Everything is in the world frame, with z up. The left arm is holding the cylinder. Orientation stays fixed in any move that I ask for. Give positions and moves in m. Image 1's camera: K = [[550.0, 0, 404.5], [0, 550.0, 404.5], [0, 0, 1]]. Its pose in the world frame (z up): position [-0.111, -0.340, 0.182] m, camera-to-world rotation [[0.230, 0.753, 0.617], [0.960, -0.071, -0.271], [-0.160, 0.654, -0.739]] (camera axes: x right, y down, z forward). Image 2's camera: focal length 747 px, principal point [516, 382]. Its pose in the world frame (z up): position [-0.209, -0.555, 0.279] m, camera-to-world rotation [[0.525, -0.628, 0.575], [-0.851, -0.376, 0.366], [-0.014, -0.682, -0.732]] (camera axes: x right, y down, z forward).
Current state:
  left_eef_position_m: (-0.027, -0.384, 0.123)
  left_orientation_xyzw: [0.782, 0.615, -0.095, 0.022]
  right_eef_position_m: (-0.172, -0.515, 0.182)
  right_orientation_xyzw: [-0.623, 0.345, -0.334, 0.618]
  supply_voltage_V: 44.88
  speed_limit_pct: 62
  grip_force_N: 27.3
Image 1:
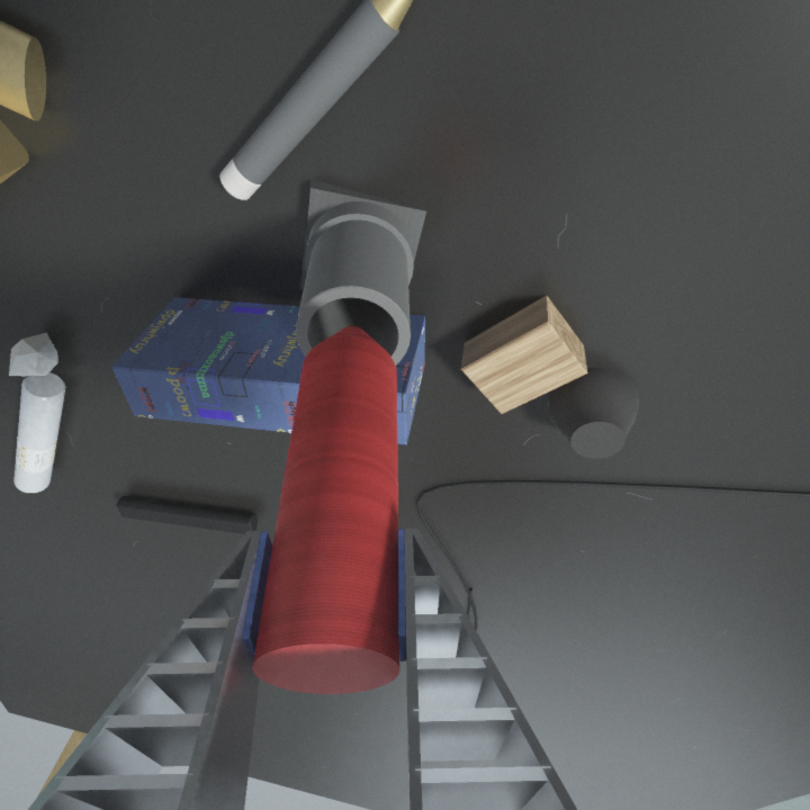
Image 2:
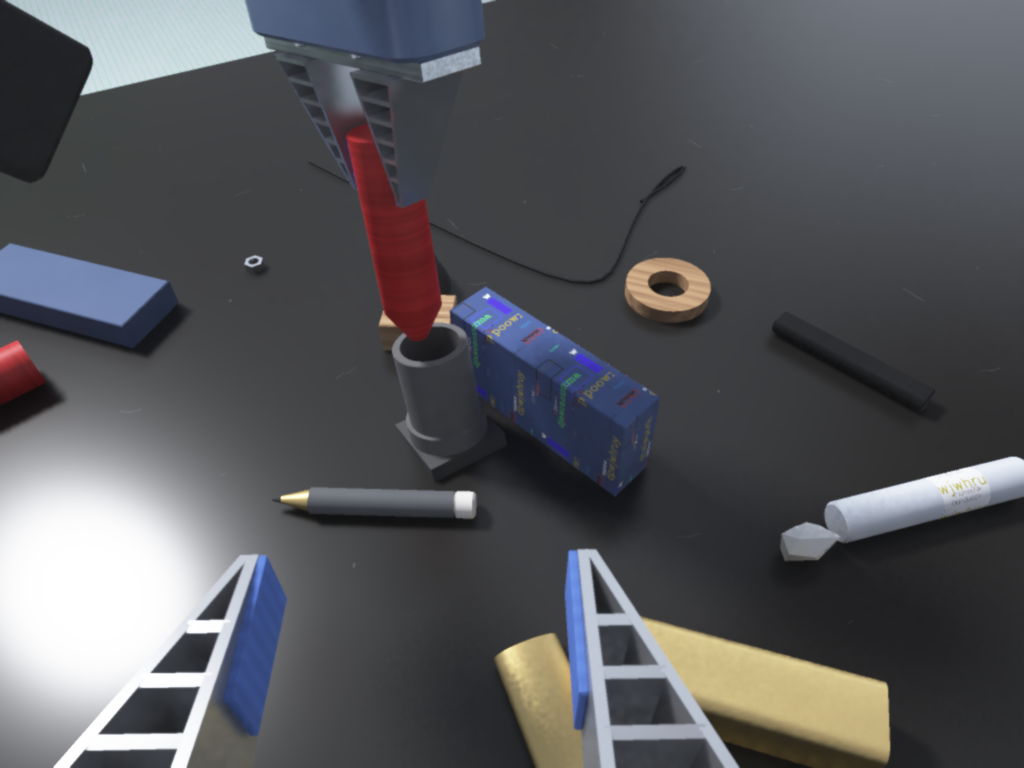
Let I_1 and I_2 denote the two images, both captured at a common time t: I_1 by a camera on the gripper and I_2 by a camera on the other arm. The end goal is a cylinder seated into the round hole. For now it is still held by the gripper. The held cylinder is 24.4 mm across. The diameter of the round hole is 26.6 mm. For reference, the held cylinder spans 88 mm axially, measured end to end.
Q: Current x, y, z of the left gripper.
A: (-0.027, -0.384, 0.123)

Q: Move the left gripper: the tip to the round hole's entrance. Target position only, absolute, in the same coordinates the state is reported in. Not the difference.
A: (-0.023, -0.386, 0.117)

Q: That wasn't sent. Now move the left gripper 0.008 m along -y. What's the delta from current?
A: (0.000, -0.008, 0.000)
